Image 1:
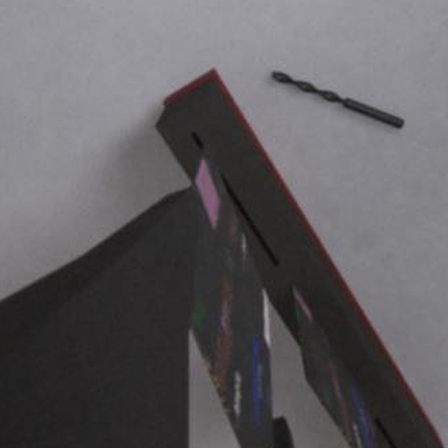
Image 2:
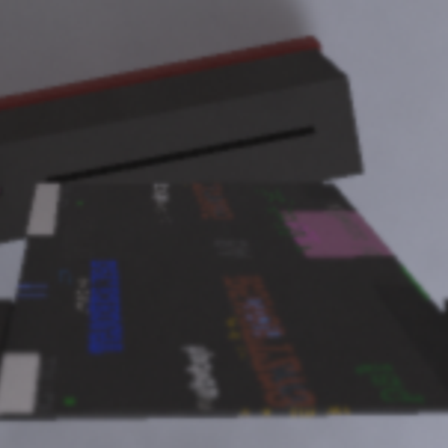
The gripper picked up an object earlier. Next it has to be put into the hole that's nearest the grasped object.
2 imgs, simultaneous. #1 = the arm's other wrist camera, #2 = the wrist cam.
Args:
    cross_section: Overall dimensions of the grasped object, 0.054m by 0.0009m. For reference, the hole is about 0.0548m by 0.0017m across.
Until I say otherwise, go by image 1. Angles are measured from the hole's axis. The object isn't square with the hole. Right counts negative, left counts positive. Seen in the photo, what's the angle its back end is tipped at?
2°
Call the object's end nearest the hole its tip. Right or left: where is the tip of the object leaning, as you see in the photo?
right
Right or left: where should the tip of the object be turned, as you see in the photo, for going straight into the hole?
left
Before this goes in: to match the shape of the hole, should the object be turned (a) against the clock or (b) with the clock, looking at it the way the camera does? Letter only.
a
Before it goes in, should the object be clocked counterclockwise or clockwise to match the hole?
counterclockwise
